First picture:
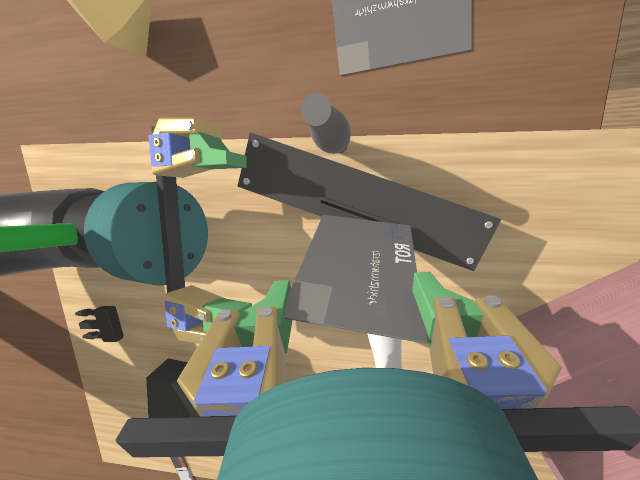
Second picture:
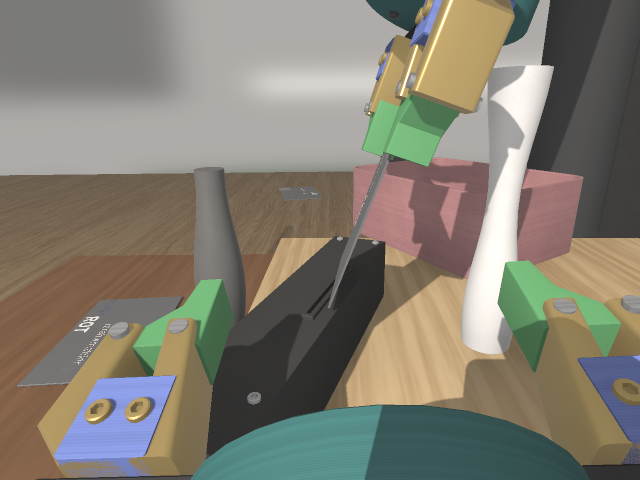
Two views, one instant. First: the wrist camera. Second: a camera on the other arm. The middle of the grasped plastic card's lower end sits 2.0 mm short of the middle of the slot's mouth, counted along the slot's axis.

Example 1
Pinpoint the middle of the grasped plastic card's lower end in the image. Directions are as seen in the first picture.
(365, 220)
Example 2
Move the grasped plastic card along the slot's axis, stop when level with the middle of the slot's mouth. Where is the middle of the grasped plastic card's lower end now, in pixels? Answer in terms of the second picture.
(335, 284)
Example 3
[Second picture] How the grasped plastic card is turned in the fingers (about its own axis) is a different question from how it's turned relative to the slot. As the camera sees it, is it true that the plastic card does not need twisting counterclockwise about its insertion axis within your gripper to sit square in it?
No
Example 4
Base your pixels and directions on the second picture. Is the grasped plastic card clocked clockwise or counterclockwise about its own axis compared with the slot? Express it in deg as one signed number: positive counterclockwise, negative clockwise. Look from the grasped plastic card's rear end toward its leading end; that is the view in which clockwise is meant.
+12.9
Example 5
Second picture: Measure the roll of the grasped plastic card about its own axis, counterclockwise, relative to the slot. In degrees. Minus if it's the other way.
+12.9
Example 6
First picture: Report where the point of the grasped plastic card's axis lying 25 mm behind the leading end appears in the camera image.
(362, 241)
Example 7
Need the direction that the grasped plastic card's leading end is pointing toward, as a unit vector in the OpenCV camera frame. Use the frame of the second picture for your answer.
[-0.32, 0.88, 0.35]
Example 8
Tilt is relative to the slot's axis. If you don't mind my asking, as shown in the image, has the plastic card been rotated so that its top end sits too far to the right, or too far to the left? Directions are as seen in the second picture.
Its top end sits 19.6° too far to the right.
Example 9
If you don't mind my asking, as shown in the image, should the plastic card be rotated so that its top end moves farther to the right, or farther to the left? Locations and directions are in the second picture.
Its top end should move 19.6° farther to the left.
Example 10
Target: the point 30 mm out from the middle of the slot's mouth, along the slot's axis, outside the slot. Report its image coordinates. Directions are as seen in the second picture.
(330, 226)
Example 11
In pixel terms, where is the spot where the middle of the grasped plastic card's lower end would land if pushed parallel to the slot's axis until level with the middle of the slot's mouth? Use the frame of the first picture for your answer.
(365, 220)
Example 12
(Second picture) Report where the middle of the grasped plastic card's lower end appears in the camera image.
(335, 280)
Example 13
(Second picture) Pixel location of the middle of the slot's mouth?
(330, 286)
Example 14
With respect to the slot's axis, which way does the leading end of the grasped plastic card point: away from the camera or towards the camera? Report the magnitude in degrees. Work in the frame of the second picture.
3.6° away
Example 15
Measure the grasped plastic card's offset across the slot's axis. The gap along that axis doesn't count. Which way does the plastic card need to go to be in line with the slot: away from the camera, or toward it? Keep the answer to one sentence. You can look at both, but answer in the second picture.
It needs to go toward the camera.
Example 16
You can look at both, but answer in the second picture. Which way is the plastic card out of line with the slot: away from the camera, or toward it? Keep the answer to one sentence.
It is out of line away from the camera.
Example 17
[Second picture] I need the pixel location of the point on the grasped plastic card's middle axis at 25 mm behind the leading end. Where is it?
(354, 235)
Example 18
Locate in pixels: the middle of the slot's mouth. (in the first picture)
(361, 215)
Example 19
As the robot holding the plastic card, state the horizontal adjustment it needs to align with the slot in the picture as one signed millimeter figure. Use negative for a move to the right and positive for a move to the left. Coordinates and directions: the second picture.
+2.6 mm
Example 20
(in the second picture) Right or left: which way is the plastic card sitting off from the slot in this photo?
right
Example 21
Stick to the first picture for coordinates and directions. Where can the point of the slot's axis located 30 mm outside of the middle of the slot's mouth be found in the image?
(361, 222)
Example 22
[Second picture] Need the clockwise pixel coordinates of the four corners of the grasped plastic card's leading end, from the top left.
(340, 259), (342, 260), (329, 307), (327, 306)
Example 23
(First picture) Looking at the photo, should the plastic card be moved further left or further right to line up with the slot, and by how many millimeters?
Further left, 2.4 mm
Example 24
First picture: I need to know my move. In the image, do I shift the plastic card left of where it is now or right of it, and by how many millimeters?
Left of it, 2.4 mm
